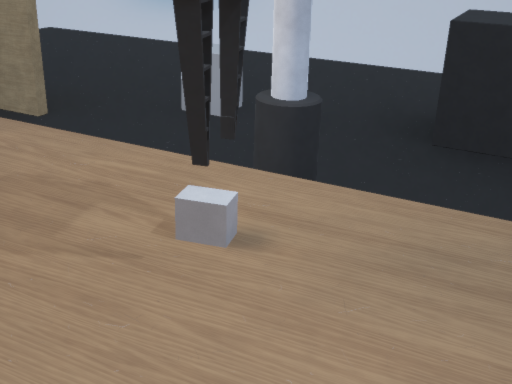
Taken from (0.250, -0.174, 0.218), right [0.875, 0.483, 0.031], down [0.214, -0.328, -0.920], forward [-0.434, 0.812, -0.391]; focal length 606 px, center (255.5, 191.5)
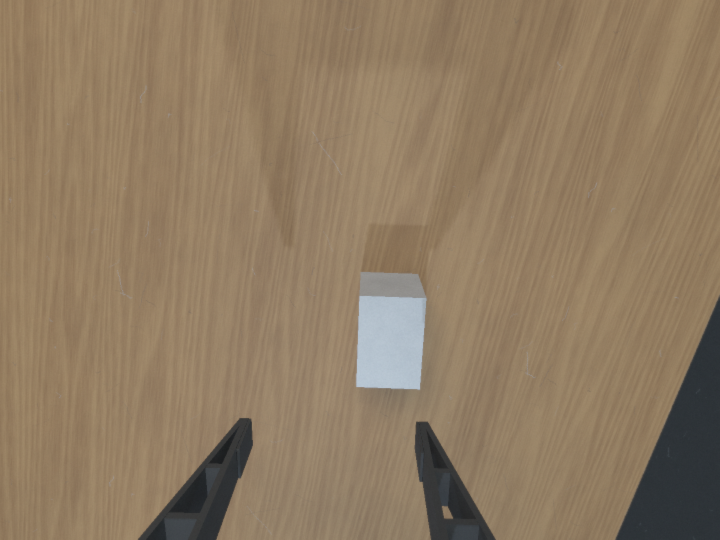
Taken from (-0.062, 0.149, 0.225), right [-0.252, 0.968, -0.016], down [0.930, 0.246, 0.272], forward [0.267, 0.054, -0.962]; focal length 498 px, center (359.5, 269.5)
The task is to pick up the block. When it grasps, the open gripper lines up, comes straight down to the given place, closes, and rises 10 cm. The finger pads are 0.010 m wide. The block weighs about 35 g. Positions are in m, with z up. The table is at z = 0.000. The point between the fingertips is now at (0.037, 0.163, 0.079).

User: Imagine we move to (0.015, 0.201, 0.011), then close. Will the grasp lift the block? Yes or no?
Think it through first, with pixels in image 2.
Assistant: Open fingertips: (373, 325) and (493, 327)
Their height above the table: 0.011 m
Way in: a finger hits the block at (372, 358).
Answer: No

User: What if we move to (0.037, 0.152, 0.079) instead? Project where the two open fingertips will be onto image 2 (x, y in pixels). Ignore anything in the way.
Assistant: (219, 424) and (382, 427)

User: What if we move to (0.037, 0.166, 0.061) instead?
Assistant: (271, 406) and (418, 409)

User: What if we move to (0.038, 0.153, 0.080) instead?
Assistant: (220, 431) and (384, 434)
